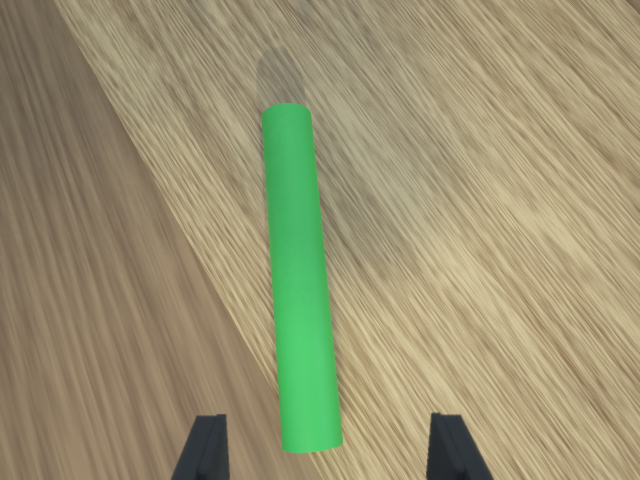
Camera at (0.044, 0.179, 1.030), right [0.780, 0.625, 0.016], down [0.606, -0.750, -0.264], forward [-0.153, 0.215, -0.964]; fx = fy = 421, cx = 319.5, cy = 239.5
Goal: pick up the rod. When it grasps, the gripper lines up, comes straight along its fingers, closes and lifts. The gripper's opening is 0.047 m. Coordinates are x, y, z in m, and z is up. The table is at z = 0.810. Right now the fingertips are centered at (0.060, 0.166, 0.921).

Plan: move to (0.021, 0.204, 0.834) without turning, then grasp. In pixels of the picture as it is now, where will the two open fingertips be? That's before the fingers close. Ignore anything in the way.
(258, 281) and (358, 281)

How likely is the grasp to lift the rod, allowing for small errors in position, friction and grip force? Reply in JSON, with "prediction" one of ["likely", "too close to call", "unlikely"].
{"prediction": "too close to call"}
